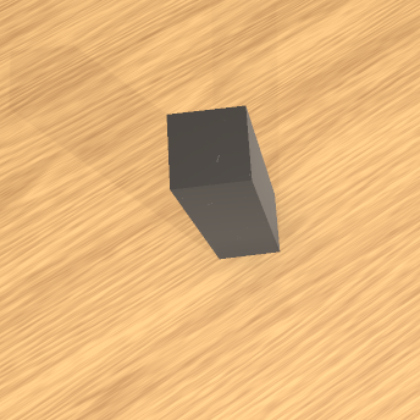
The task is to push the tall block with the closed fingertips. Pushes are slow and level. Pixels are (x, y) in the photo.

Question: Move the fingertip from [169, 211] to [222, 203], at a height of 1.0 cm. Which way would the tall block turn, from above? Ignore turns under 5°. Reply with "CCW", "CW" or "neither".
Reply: CW
